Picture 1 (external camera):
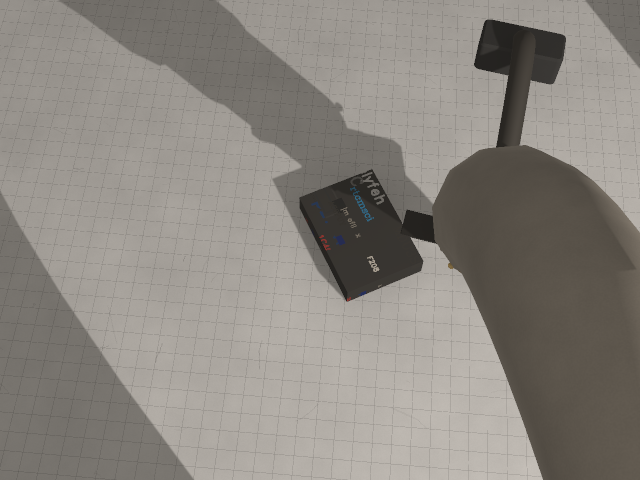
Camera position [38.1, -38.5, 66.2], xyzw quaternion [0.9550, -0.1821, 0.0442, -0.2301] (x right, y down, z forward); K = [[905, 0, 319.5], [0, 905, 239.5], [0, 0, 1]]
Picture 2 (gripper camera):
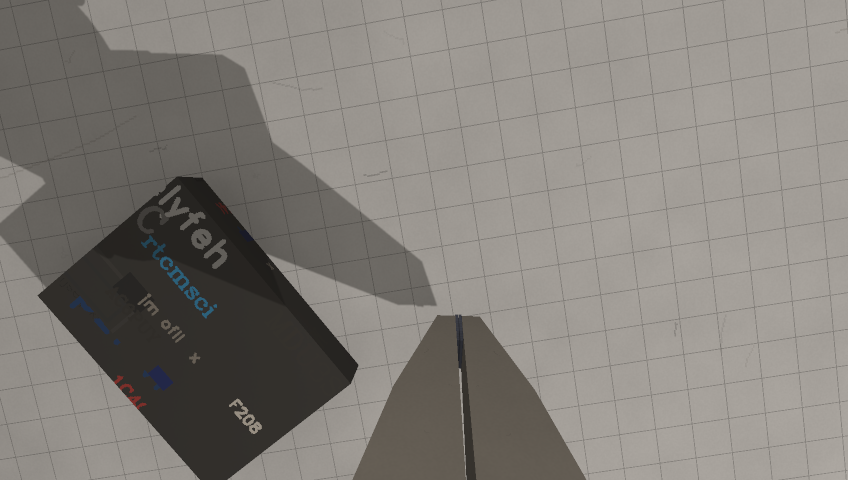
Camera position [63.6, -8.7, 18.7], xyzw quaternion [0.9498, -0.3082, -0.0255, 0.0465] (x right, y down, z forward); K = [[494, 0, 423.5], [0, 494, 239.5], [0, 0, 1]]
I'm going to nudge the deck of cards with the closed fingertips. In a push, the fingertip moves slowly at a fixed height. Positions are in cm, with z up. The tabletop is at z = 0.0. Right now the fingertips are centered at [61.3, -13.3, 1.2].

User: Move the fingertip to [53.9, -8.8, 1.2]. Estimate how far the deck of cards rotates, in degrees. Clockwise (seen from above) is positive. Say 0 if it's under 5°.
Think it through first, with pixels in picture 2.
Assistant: The push goes from [457, 328] to [220, 346].
In picture 2, it goes mostly left.
The center of mass is at [206, 332].
The push's line passes below the center of mass.
Pushing left, below the center of mass, turns it clockwise.
Answer: 32

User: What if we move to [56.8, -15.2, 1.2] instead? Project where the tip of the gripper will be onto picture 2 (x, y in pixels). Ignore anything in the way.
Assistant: [387, 438]
